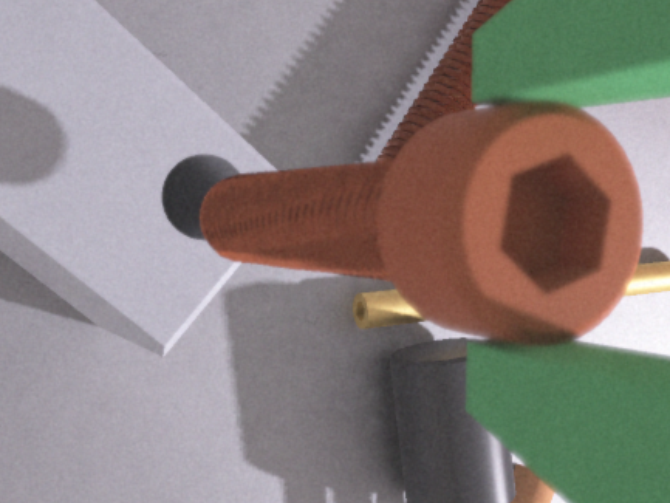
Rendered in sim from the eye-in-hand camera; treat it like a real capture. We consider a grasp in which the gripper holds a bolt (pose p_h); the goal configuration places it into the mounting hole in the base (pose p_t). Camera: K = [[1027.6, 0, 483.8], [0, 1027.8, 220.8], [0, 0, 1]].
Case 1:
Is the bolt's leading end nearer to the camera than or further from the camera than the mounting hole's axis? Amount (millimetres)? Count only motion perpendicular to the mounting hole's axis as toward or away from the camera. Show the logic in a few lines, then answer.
Tip at (241, 217), mounting hole at (205, 197)
Gap along the axis ≈ 16.8 mm
Pushed straight in, it lands at (213, 217)
Its miss has a component of 7.9 px further from the camera
Scale that way ≈ 5.15 px/mm
Offset = 7.9 / 5.15 = 1.5 mm
Answer: Further, 1.5 mm
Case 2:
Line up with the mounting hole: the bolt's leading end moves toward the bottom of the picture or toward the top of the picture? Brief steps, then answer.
Tip at (241, 217), mounting hole at (205, 197)
Gap along the axis ≈ 16.8 mm
Pushed straight in, it lands at (213, 217)
Its miss has a component of 20.2 px toward the bottom of the picture
Scale that way ≈ 5.19 px/mm
Offset = 20.2 / 5.19 = 3.9 mm
Answer: Up
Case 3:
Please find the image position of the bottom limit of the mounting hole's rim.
(206, 240)
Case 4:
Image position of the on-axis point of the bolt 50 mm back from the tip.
(359, 220)
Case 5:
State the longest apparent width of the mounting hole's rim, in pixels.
87 px
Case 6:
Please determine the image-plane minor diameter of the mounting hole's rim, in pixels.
85 px
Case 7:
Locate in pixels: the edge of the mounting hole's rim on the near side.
(161, 197)
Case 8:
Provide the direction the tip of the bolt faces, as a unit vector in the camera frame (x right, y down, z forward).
[-0.52, -0.01, 0.85]
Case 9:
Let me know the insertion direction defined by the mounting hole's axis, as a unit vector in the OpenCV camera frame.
[-0.52, -0.01, 0.85]
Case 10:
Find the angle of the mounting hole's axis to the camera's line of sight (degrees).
16°
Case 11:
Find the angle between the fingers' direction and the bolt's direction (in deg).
0°
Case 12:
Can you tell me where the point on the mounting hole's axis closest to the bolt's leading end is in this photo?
(233, 196)
